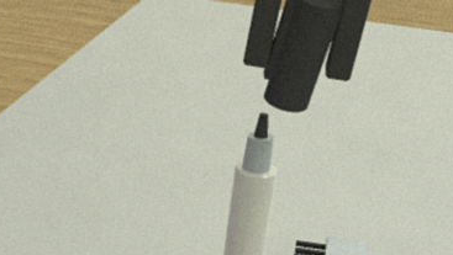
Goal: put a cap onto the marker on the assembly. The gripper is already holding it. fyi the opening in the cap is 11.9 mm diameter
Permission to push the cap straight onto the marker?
No. Swing the cap's top 9° left and 4° farther from the camera, pivoting on its leading end. Shift the cap 6.8 mm left and 13.2 mm farther from the camera. Then guide it straight on.
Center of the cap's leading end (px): [285, 101]
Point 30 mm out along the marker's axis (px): [276, 32]
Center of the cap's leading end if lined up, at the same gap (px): [267, 87]
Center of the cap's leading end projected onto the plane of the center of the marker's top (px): [281, 129]
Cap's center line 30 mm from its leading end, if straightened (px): [299, 14]
